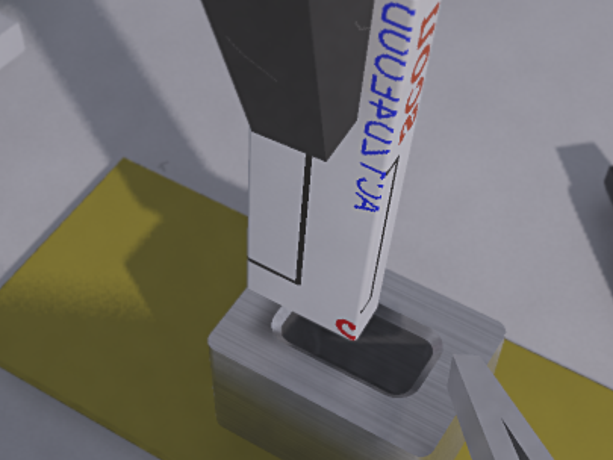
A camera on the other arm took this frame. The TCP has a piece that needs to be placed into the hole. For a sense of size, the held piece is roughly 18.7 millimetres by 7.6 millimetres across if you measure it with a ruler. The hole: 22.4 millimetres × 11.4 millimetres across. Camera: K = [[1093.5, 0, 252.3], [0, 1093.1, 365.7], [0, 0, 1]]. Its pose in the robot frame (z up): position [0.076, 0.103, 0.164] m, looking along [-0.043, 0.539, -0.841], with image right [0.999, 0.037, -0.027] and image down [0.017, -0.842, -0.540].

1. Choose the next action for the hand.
Swing the piece's top 2 deg left and 4 deg away from the camera, pivoting on its tip. Twist it 2 deg clockwise, as seen from its top. Move the piece 7.1 mm right and 3.1 mm towards the camera. Then guide it straight in.

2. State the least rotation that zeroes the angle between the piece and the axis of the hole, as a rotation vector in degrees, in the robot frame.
[-4, -2, 0]

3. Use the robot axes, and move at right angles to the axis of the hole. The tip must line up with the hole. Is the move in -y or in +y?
-y

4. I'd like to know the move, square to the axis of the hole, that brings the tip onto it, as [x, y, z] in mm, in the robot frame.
[6.9, -3.5, 0.0]
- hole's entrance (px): (356, 335)
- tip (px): (311, 296)
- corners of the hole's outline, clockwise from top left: (312, 279), (439, 340), (403, 395), (274, 329)
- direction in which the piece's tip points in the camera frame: [-0.01, 0.48, 0.88]
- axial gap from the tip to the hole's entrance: 5.1 mm
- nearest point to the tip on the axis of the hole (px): (358, 315)
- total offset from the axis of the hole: 7.7 mm
